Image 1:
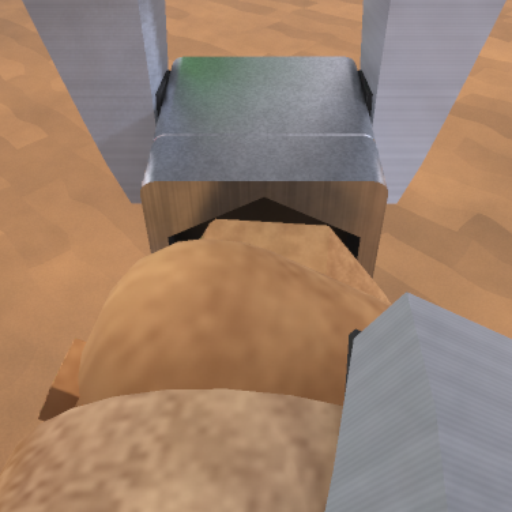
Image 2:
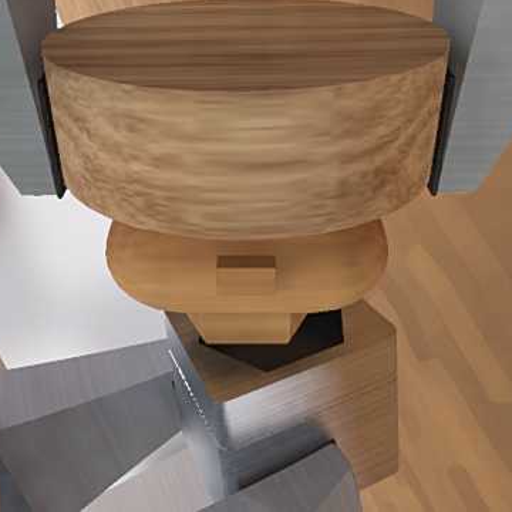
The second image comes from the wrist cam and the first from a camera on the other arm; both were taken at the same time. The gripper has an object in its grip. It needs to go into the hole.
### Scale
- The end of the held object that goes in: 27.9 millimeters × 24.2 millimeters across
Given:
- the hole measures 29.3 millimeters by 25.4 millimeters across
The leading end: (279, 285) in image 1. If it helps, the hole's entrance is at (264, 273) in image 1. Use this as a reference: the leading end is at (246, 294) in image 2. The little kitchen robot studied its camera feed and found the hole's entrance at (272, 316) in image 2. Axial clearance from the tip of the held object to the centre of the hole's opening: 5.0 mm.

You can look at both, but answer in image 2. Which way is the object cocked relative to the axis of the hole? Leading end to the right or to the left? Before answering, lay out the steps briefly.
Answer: Leading end at (246, 294)
30 mm back along its center line: (244, 150)
If it were straight, that would be at (229, 139)
The difference has a component of 14.1 px to the right
At about 6.12 px/mm, that's 14.1 / 6.12 = 2.3 mm
Its tail end leans asin(2.3 / 30) = 4° that way, so its leading end points to the left
Answer: Left
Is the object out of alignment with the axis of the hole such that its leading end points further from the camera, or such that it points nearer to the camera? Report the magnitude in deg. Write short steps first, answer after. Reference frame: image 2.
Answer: If it were straight, the object would be seen about 57° from end-on
It's seen about 47° from end-on
Its tail end leans 57 - 47 = 10° nearer to the camera, so its leading end points further from the camera
Answer: 10 degrees further
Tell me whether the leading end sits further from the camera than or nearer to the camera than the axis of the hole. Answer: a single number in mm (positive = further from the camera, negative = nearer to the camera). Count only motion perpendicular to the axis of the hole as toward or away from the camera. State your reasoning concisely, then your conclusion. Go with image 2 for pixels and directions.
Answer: Image 2: leading end at (246, 294), hole at (272, 316)
Image 1: leading end at (279, 285), hole at (264, 273)
Let g be the gap along the axis, d the offset away from image 2's camera, and s the offset to the right in image 2
s ≈ -4.3 mm
In image 2 it looks 4.2 mm out along the axis: 0.81 g + 0.58 d + 0.01 s = 4.2
In image 1 it looks 1.9 mm across the axis (right is positive): 0.93 d - 0.38 s = 1.9
Solving: g = 5.0 mm, d = 0.3 mm
Answer: 0.3
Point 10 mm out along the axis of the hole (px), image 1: (264, 336)
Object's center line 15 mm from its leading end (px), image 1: (257, 397)
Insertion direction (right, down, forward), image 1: [0.00, -0.62, 0.79]
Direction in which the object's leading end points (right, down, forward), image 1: [0.18, -0.62, 0.77]
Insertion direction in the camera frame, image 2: [0.10, 0.95, 0.30]
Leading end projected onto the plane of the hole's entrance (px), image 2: (248, 317)
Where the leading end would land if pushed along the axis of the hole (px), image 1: (278, 255)
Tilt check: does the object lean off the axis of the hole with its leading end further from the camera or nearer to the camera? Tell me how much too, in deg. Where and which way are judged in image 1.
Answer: 0 degrees
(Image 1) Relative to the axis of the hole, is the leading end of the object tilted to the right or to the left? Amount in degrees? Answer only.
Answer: 10 degrees right
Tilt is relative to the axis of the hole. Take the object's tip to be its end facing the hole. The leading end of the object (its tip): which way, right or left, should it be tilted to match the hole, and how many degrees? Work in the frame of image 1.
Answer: Left, 10°
